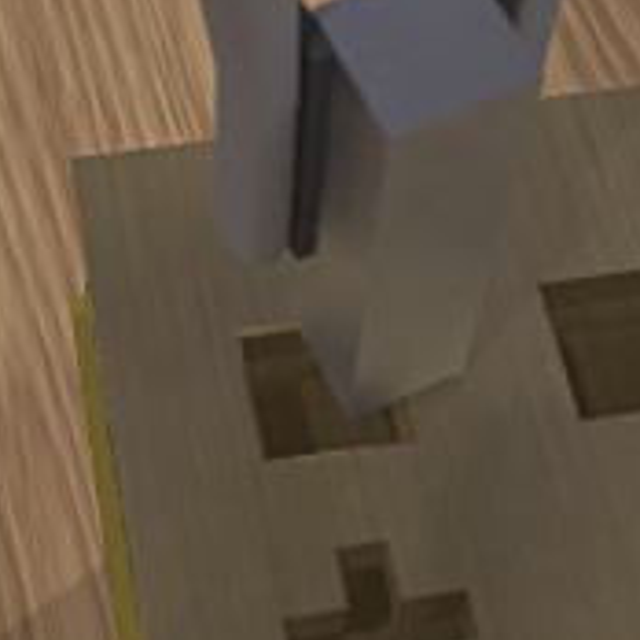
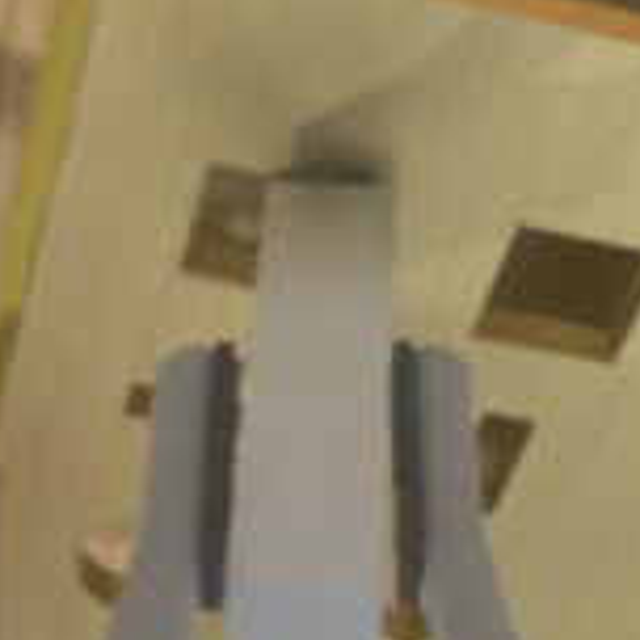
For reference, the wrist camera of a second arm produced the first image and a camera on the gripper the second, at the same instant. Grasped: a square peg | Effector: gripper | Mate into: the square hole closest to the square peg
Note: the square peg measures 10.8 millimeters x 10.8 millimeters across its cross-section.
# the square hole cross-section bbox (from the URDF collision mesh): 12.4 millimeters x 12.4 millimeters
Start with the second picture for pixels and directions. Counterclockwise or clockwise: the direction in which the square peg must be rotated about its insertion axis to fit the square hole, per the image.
clockwise

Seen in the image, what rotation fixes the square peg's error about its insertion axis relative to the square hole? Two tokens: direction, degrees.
clockwise 15

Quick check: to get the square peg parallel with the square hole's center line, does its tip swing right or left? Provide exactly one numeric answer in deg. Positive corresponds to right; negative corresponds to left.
-3

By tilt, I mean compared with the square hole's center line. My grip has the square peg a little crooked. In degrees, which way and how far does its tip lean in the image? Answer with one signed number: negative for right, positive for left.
-3°

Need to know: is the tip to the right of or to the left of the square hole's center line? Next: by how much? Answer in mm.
5.6 mm right

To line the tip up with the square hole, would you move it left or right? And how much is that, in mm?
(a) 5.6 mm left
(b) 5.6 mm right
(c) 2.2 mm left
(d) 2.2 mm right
a

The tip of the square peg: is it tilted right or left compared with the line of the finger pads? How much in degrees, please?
3 degrees right

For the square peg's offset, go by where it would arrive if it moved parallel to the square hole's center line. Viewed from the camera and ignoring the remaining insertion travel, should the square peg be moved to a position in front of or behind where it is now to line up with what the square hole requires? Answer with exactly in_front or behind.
behind

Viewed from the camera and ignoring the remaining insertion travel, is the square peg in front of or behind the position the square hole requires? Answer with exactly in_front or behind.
in_front

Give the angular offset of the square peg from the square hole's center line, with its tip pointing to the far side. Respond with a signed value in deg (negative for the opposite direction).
-5

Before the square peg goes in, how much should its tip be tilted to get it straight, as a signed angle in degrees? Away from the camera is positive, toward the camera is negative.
+5°

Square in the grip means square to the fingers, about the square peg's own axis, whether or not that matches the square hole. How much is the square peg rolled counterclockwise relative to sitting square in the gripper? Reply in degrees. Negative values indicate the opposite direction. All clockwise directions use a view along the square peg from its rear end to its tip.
0
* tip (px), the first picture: (376, 343)
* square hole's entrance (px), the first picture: (323, 385)
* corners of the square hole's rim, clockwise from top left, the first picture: (239, 334), (379, 314), (411, 437), (265, 459)
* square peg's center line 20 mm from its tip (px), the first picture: (397, 217)
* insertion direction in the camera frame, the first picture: [-0.02, 0.47, 0.88]
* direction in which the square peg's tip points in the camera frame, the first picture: [-0.01, 0.39, 0.92]
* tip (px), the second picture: (332, 230)
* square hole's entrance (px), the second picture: (266, 235)
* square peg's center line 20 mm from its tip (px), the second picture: (319, 410)
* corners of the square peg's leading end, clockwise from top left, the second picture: (267, 182), (397, 186), (394, 275), (270, 271)
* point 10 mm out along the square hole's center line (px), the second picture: (263, 314)
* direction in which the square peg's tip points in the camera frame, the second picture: [0.00, -0.68, 0.73]
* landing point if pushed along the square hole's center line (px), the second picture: (332, 223)
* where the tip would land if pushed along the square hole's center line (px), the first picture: (376, 349)

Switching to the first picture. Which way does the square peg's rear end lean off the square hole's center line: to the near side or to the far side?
near side
